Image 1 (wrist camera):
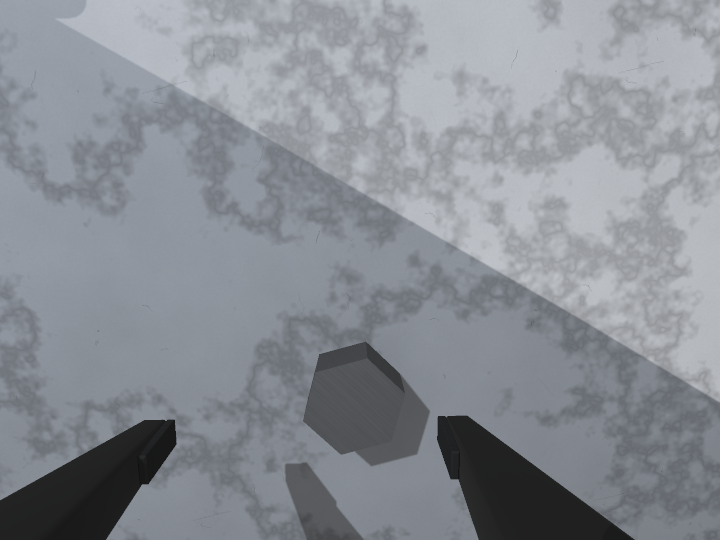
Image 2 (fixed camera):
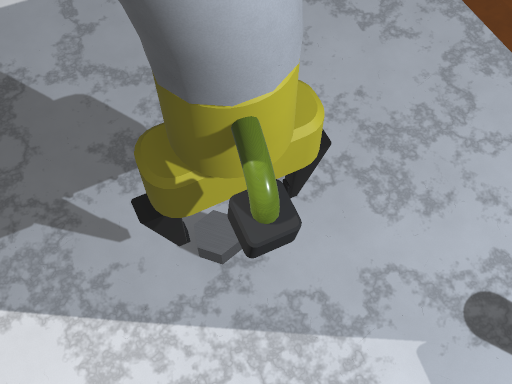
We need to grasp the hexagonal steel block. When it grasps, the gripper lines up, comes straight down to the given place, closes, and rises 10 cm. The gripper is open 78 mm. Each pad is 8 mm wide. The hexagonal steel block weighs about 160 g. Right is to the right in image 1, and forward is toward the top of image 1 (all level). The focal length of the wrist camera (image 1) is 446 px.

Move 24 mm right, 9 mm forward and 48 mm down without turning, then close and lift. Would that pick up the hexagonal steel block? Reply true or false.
false
